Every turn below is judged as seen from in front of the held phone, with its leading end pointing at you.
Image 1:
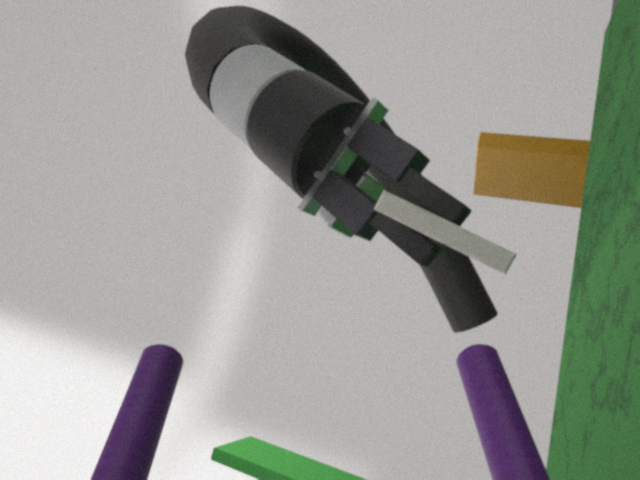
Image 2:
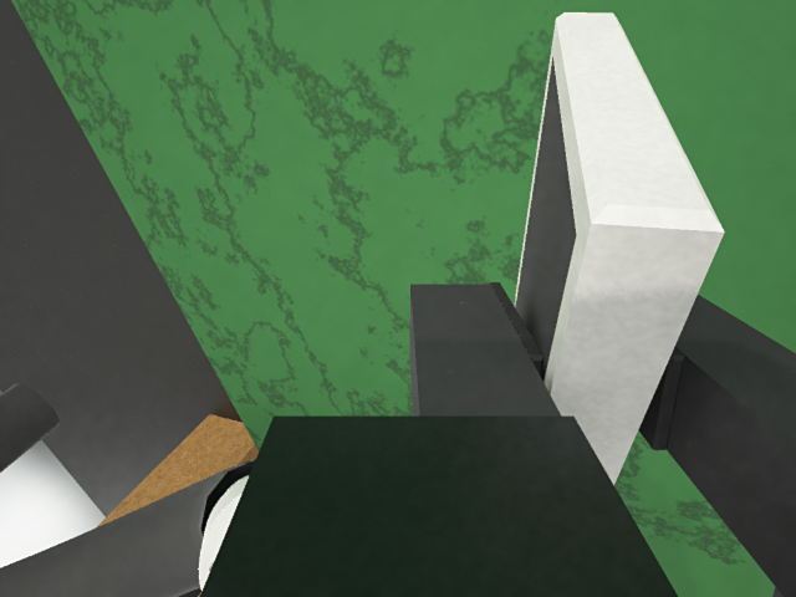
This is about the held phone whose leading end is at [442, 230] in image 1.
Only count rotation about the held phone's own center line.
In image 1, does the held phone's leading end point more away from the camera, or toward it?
Toward
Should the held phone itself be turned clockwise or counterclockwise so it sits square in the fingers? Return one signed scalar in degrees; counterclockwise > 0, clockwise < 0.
-10
